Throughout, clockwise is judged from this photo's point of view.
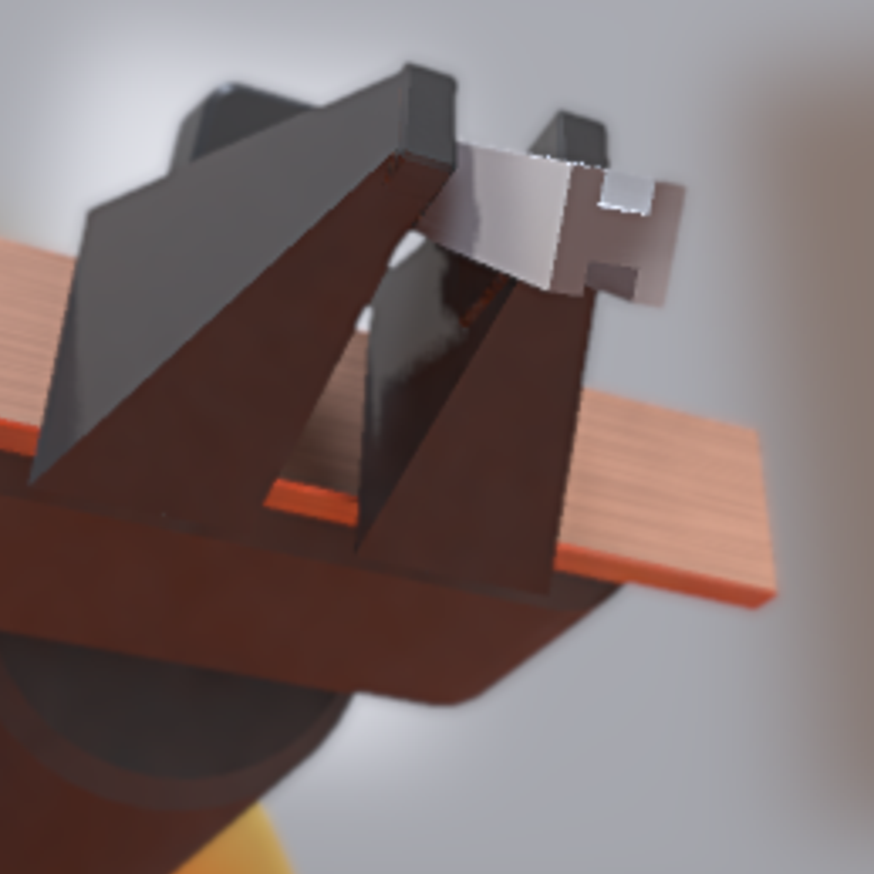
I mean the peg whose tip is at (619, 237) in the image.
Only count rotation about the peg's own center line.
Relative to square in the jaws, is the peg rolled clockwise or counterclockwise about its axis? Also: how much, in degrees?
Counterclockwise, 6°

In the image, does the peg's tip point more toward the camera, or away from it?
Toward

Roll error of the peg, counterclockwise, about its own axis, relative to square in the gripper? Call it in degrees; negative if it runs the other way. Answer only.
+6
